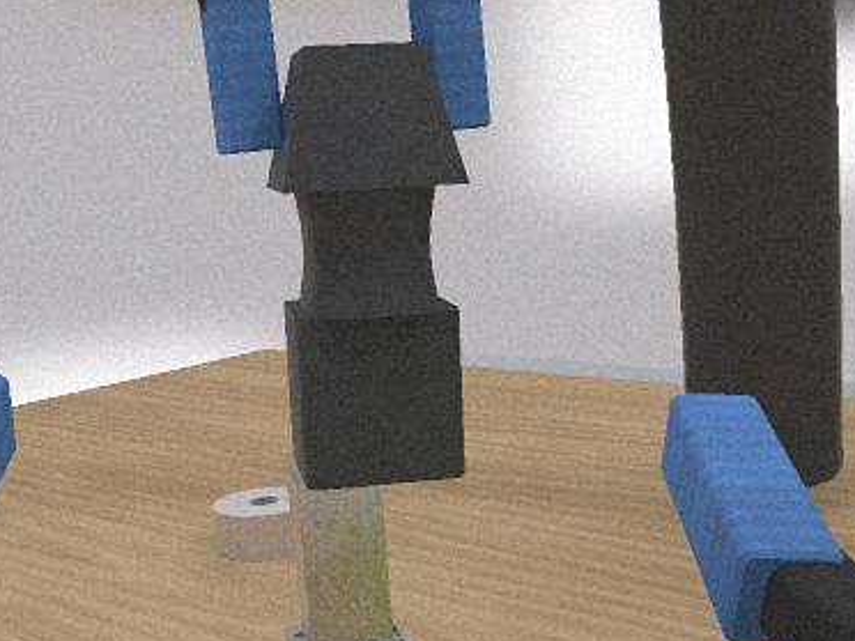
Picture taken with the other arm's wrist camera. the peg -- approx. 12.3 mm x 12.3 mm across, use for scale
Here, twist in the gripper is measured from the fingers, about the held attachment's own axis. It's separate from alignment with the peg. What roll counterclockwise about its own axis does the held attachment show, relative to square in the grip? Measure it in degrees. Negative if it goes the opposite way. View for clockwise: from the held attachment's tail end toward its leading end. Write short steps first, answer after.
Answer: Across its leading end, its midline runs from x=299, y=472 to x=451, y=459
Square in the fingers, that would run from x=301, y=475 to x=448, y=456
So it's rolled about 8° clockwise
Answer: -8

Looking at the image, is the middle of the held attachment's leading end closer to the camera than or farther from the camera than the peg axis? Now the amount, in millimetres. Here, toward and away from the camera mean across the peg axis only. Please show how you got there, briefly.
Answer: Leading end at x=375, y=465, peg at x=331, y=468
Gap along the axis ≈ 2.9 mm
Pushed straight on, it lands at x=377, y=485
Its miss has a component of 21.1 px closer to the camera
Scale that way ≈ 1.77 px/mm
Offset = 21.1 / 1.77 = 11.9 mm
Answer: 11.9 mm closer

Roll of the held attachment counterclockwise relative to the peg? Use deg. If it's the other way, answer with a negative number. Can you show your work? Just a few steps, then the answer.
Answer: Across its leading end, its midline runs from x=299, y=472 to x=451, y=459
Matched to the peg, that would run from x=299, y=473 to x=450, y=458
So it's rolled about 2° clockwise
Answer: -2

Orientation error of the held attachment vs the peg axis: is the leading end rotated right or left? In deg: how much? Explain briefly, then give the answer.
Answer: Leading end at x=375, y=465
50 mm back along its center line: x=356, y=100
If it were straight, that would be at x=344, y=101
The difference has a component of 12.6 px right
At about 7.53 px/mm, that's 12.6 / 7.53 = 1.7 mm
Its tail end leans asin(1.7 / 50) = 2° that way, so its leading end points left
Answer: 2° left

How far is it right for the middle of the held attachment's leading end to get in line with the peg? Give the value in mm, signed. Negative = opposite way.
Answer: -6.4

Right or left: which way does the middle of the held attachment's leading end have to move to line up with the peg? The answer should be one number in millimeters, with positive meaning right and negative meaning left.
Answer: -6.4

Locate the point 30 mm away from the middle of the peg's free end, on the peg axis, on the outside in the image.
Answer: x=312, y=268
